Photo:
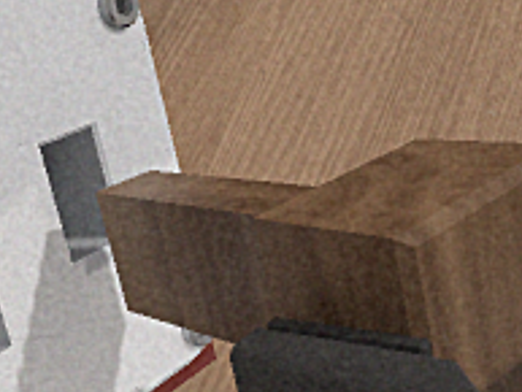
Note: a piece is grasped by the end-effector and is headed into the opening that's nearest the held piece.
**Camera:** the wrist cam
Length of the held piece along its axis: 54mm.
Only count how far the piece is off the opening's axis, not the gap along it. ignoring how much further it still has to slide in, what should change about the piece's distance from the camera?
make it closer
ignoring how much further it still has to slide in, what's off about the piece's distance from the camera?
it's too far
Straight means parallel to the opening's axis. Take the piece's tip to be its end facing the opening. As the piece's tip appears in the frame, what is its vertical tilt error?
Tip tilted up
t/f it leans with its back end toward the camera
true
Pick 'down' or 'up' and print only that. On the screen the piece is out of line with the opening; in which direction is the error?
down
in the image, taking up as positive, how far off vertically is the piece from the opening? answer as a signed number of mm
-5.3 mm
